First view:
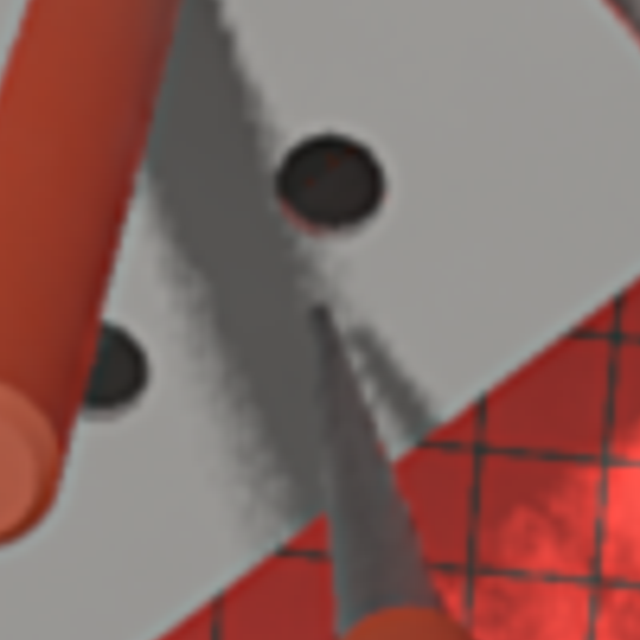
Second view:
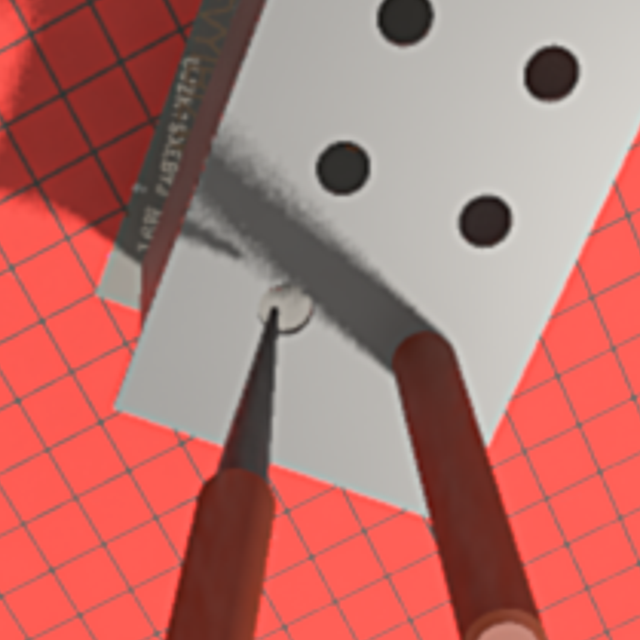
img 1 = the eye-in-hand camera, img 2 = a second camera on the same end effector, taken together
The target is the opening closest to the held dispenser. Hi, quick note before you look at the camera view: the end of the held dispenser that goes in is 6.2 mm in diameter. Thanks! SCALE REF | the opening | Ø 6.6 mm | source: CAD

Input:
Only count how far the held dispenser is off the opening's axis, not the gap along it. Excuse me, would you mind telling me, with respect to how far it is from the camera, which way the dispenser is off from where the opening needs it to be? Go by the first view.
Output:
Too far from the camera

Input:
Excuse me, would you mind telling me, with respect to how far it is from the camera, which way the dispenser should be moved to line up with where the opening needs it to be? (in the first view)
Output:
Nearer the camera

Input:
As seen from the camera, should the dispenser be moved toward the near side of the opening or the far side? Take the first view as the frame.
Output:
near

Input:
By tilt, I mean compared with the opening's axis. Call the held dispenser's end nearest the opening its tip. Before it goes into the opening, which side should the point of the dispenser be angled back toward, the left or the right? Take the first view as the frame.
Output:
It should be angled back toward the right.

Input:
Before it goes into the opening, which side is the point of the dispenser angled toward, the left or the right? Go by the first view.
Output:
It's angled toward the left.
